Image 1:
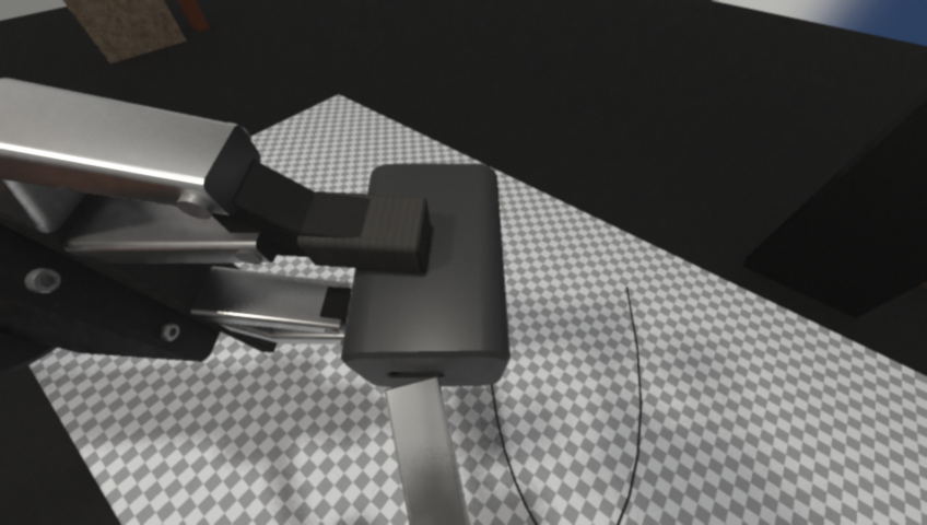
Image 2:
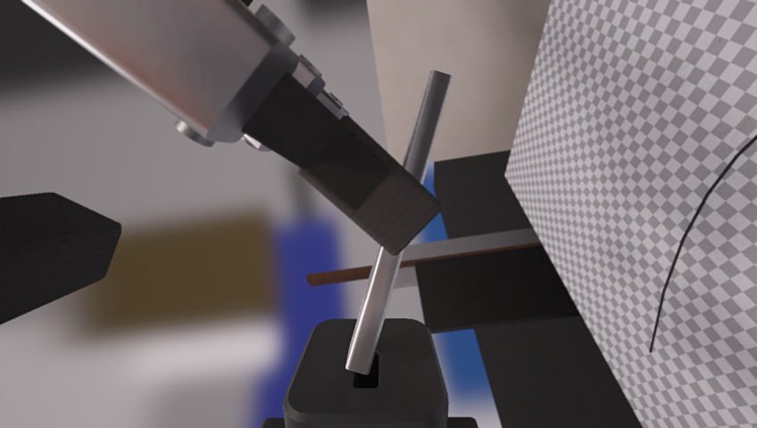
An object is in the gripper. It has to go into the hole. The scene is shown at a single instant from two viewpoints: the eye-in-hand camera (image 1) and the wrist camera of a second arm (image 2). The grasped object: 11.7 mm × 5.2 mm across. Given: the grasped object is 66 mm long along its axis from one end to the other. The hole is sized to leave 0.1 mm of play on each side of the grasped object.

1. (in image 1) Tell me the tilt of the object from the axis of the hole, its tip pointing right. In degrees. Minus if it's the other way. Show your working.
Tip at (412, 382)
20 mm back along its center line: (432, 481)
If it were straight, that would be at (405, 492)
The difference has a component of 26.8 px right
At about 5.06 px/mm, that's 26.8 / 5.06 = 5.3 mm
Its back end leans asin(5.3 / 20) = 15° that way, so its tip points left
Answer: -15
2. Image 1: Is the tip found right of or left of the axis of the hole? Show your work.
Tip at (412, 382), hole at (415, 374)
Gap along the axis ≈ 2.1 mm
Pushed straight in, it lands at (412, 373)
Its miss has a component of 2.9 px left
Scale that way ≈ 4.51 px/mm
Offset = 2.9 / 4.51 = 0.6 mm
Answer: left
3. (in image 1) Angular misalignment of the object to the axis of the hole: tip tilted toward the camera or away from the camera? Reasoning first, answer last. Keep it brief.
If it were straight, the object would be seen about 80° from end-on
It's seen about 95° from end-on
Its back end leans 95 - 80 = 15° away from the camera, so its tip points toward the camera
Answer: toward
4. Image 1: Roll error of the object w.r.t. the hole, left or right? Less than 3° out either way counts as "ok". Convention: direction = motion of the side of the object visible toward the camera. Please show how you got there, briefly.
Across its tip, its midline runs from (385, 389) to (438, 376)
Matched to the hole, that would run from (385, 389) to (438, 376)
So it's rolled about 0°
Answer: ok
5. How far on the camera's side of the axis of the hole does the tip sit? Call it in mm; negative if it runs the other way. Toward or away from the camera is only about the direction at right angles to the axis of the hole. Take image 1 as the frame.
1.8
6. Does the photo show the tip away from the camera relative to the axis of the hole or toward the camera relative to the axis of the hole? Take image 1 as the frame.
toward
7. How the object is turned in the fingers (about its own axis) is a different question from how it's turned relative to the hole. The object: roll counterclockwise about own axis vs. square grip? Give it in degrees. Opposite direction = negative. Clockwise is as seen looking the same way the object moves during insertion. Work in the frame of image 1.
-2
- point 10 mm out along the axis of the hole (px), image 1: (412, 423)
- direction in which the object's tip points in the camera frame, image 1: [-0.24, -0.95, 0.20]
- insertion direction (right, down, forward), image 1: [-0.02, -0.88, 0.48]
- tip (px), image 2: (358, 358)
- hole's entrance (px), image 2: (367, 365)
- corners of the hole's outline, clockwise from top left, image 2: (357, 348), (379, 348), (378, 385), (352, 386)
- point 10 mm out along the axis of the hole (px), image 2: (366, 326)
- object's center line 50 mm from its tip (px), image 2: (417, 150)
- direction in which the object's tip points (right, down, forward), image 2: [-0.28, 0.96, -0.04]
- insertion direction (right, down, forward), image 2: [0.00, 0.98, 0.20]
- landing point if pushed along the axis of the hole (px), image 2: (358, 366)
